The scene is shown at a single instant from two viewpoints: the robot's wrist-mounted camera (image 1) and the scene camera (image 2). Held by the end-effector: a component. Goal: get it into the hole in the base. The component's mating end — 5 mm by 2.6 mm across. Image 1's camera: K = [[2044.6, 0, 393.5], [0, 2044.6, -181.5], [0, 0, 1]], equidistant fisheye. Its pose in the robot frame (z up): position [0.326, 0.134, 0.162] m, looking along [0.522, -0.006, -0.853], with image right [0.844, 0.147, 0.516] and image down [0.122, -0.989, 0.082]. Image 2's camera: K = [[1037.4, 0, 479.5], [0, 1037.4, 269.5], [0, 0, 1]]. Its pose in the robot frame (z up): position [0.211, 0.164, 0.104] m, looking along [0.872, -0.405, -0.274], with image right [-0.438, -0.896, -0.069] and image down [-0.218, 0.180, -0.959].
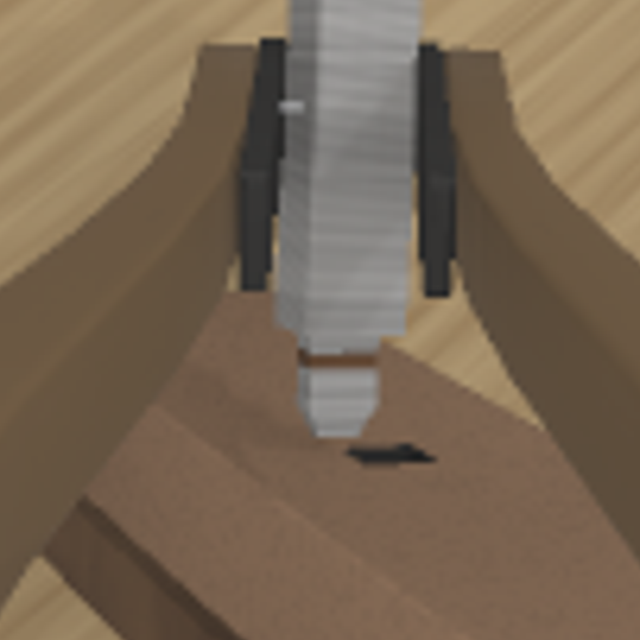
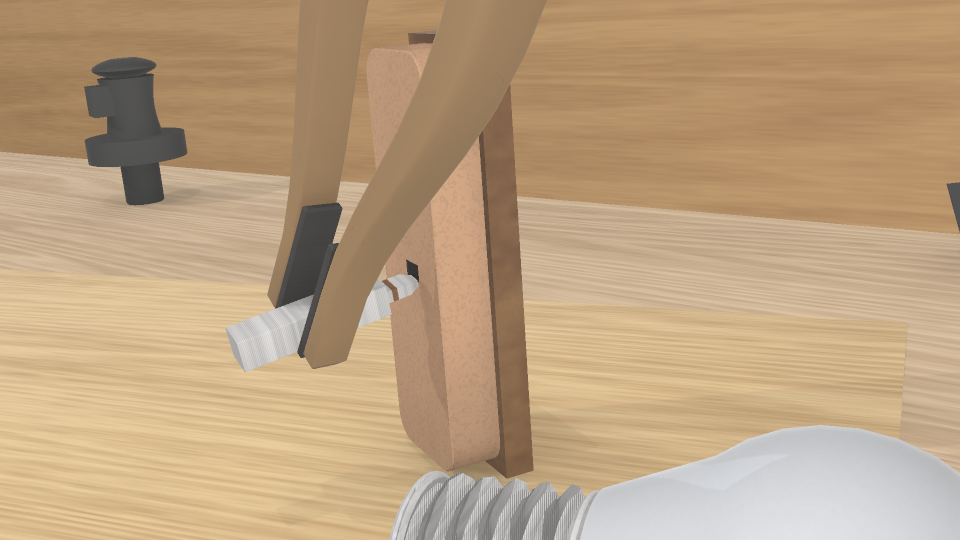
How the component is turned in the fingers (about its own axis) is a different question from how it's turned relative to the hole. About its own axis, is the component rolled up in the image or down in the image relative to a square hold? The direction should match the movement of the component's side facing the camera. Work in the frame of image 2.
Up
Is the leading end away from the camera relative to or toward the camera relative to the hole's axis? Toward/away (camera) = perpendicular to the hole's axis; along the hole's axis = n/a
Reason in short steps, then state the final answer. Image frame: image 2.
Image 2: leading end at (414, 280), hole at (412, 270)
Image 1: leading end at (334, 435), hole at (388, 455)
Let g be the gap along the axis, d the offset away from image 2's camera, and s the offset downward in image 2
s ≈ 2.1 mm
In image 2 it looks 0.0 mm out along the axis: 0.93 g + 0.36 d = 0.0
In image 1 it looks -4.0 mm across the axis (right is positive): 0.63 d - 0.78 s = -4.0
Solving: g = 1.5 mm, d = -3.7 mm
Answer: Toward
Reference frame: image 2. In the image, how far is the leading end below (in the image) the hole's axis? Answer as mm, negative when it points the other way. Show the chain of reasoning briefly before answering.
Leading end at (414, 280), hole at (412, 270)
Gap along the axis ≈ 1.4 mm
Pushed straight in, it lands at (421, 279)
Its miss has a component of 10.1 px down in the image
Scale that way ≈ 4.83 px/mm
Offset = 10.1 / 4.83 = 2.1 mm
Answer: 2.1
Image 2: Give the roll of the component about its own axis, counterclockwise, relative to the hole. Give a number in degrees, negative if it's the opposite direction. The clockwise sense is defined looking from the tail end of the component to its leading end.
-10
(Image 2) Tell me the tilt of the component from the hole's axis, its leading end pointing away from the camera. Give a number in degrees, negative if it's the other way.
-3
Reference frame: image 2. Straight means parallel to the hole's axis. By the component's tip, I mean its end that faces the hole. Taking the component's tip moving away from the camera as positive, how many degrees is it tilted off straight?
-3°
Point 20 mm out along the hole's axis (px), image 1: (426, 186)
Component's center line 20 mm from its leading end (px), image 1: (347, 156)
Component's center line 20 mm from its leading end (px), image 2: (324, 315)
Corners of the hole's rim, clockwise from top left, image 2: (406, 260), (417, 266), (418, 281), (407, 275)
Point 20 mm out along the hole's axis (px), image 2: (321, 289)
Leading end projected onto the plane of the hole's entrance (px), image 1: (331, 454)
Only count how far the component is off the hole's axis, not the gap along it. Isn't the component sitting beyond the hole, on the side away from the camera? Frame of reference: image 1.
No
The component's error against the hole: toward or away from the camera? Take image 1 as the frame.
Toward
